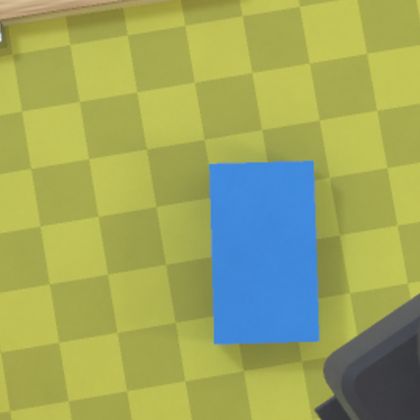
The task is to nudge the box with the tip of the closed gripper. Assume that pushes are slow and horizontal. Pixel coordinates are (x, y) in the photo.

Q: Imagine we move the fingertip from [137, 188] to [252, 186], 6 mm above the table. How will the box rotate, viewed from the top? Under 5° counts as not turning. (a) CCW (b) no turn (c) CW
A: c
